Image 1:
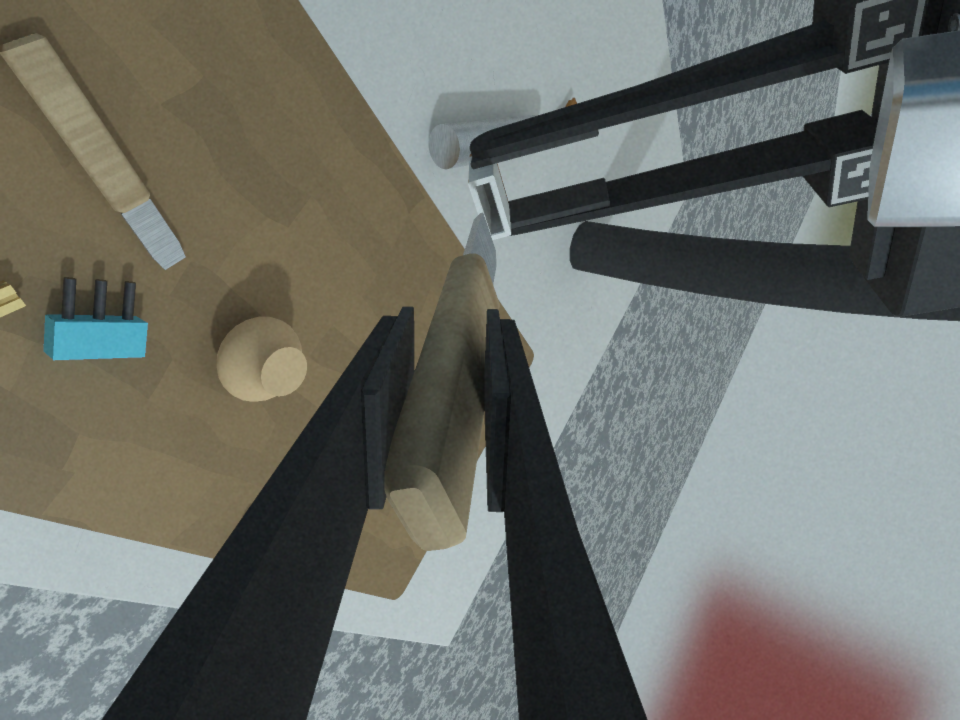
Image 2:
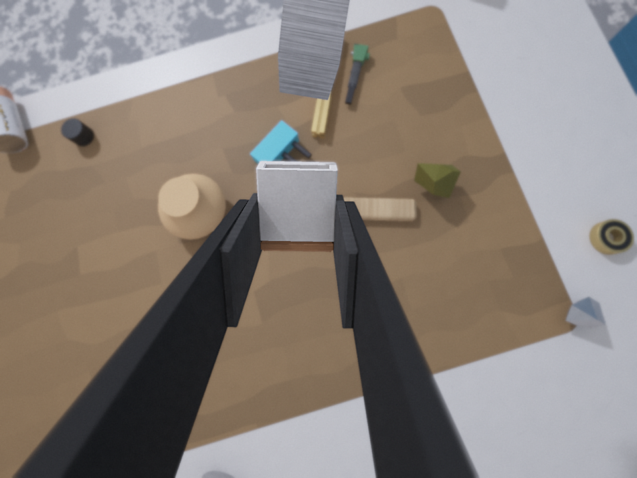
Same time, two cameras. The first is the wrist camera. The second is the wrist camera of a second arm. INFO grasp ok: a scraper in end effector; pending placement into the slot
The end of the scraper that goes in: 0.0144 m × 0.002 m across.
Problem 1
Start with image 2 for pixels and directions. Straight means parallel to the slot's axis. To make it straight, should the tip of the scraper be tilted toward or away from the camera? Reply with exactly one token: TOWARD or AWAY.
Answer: AWAY
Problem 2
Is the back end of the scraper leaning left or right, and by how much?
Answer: Right, 8°
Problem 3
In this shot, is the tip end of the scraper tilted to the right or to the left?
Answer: It's tilted to the left.
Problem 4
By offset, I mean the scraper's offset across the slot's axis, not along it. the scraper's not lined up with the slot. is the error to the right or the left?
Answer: to the right
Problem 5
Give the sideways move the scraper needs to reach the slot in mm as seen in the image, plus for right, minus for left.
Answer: -1.7 mm
